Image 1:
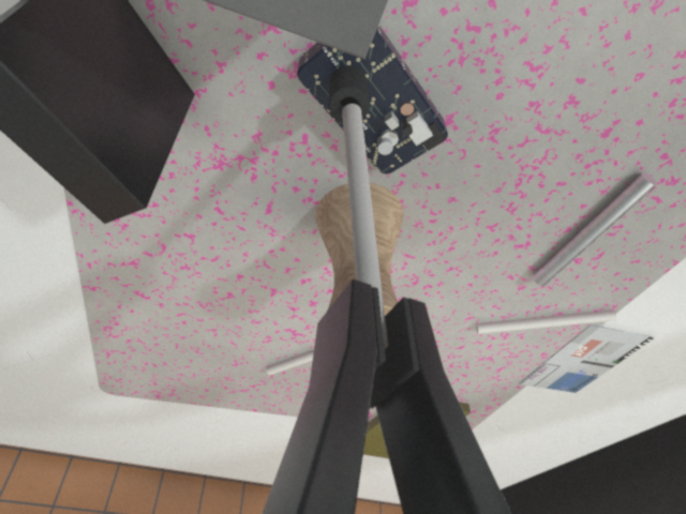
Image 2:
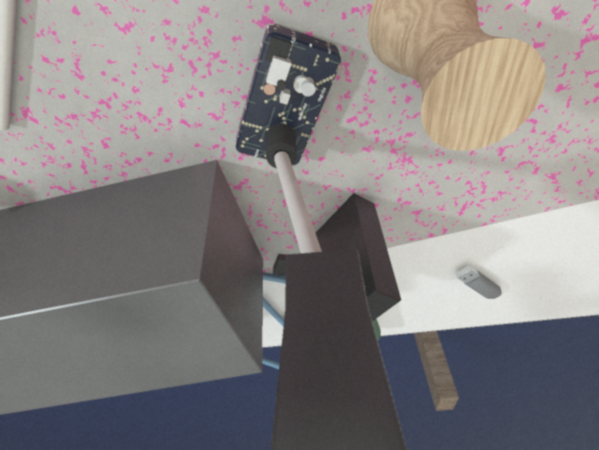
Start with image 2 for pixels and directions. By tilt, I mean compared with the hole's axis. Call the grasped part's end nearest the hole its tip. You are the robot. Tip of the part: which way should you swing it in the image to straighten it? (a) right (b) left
a

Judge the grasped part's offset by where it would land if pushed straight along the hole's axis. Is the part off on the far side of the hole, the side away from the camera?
No

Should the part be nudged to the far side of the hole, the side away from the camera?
Yes

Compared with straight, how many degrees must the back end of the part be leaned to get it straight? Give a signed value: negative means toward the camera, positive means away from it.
+8°
